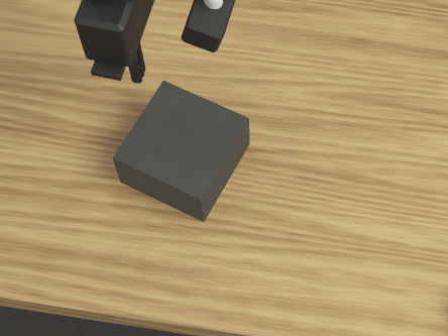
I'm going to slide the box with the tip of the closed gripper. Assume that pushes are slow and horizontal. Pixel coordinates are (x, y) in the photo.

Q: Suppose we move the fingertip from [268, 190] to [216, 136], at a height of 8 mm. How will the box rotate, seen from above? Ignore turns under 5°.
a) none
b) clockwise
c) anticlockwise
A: c
